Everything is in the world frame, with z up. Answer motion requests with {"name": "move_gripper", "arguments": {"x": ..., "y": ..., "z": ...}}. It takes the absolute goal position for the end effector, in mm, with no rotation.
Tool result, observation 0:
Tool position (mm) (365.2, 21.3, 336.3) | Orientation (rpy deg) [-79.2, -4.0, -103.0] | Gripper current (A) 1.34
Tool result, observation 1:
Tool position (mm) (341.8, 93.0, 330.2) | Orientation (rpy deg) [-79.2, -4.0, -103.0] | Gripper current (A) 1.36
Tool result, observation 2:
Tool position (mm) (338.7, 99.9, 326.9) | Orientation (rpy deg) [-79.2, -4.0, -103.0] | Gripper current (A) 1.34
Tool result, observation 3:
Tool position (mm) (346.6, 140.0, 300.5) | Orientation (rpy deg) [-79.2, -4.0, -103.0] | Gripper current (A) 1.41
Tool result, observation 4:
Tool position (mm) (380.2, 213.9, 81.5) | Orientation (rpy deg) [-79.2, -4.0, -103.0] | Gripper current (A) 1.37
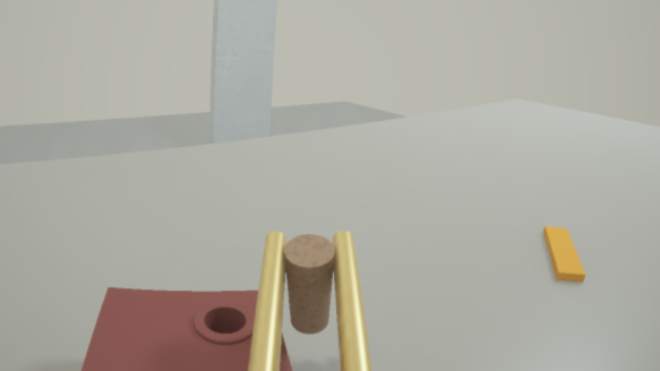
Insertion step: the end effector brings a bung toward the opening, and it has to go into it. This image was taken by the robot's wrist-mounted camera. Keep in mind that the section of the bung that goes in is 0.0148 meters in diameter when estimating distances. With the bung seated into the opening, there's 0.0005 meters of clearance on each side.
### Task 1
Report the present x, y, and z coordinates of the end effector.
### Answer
(380.2, 213.9, 81.5)

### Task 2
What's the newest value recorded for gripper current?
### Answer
1.37 A

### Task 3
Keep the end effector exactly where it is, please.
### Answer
{"name": "move_gripper", "arguments": {"x": 380.2, "y": 213.9, "z": 81.5}}

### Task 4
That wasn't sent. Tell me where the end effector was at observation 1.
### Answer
(341.8, 93.0, 330.2)

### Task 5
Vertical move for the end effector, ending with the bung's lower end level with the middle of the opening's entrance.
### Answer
{"name": "move_gripper", "arguments": {"x": 380.2, "y": 213.9, "z": 78.3}}
